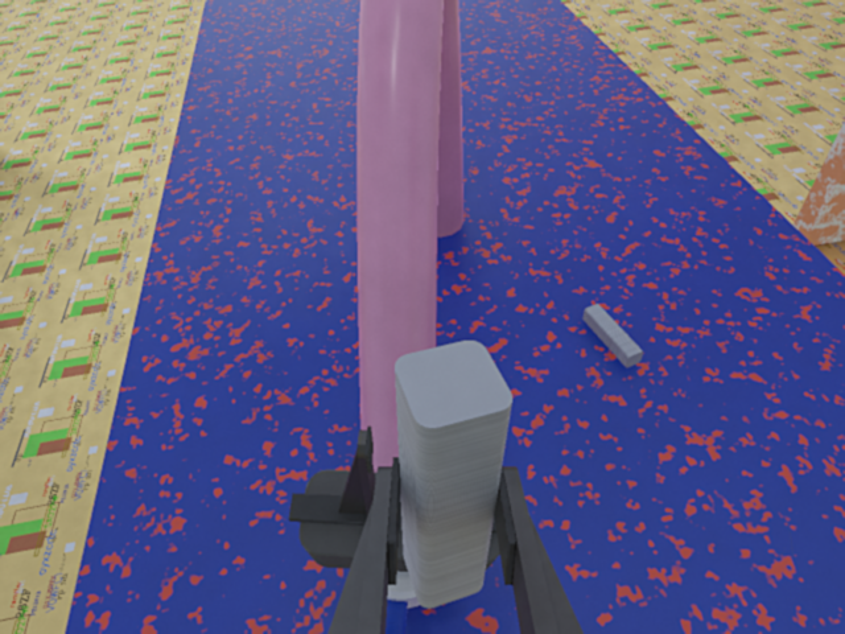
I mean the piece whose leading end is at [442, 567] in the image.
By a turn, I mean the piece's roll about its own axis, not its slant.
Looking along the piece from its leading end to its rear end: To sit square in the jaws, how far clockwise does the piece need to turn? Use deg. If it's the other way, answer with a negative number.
-18.0

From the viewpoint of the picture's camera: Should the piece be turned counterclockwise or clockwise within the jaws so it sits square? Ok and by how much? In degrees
clockwise, 18.0 degrees

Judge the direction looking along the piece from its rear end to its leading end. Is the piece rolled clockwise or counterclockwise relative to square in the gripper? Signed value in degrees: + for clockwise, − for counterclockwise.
-18.0

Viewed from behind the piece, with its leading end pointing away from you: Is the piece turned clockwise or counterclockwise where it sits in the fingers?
counterclockwise
